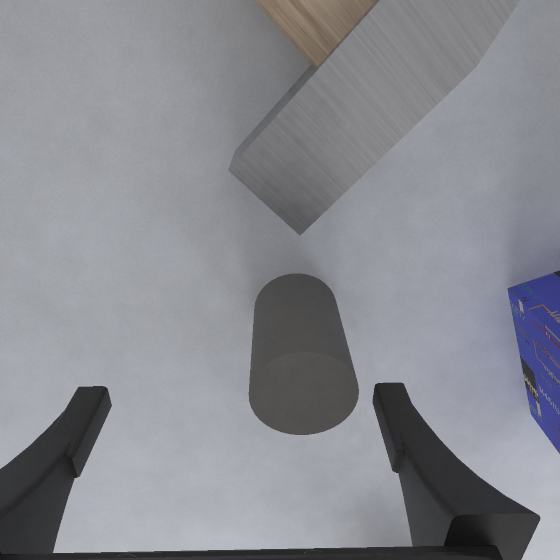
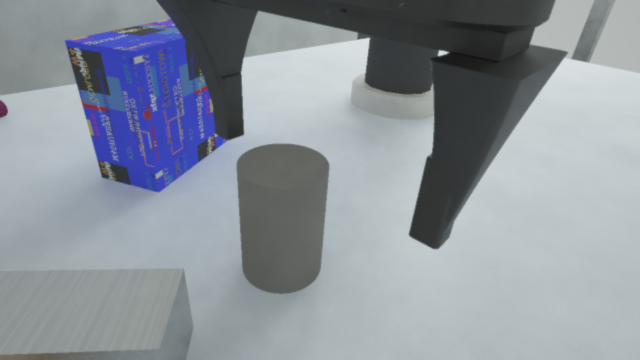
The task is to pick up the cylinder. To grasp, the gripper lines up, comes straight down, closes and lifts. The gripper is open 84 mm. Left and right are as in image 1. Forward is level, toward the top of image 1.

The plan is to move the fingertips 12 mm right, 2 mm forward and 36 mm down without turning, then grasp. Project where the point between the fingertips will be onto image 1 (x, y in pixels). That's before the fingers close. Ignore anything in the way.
[278, 324]

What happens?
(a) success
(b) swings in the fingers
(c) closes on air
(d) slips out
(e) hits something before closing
a

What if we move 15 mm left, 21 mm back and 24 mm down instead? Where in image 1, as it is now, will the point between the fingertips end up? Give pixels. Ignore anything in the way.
[209, 392]

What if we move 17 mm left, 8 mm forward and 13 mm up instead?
[178, 405]

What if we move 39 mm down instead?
[248, 325]

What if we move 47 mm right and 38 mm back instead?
[376, 472]
